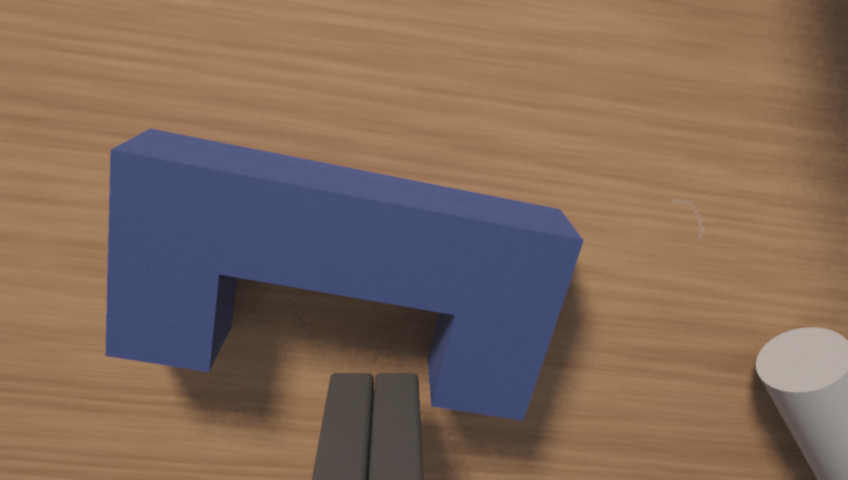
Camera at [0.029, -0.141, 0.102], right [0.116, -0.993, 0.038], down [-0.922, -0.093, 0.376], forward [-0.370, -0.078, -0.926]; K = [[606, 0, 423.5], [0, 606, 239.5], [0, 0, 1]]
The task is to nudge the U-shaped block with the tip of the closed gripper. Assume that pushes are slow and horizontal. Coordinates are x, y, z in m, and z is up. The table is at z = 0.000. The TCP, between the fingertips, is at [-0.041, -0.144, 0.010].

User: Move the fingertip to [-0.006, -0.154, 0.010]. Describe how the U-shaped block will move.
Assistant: It slides, and turns counterclockwise by about 25° (seen from above).

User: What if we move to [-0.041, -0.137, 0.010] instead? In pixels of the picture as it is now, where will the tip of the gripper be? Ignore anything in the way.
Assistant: [339, 400]

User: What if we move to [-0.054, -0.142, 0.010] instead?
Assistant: [360, 457]

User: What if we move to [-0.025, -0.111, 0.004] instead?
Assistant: [203, 295]
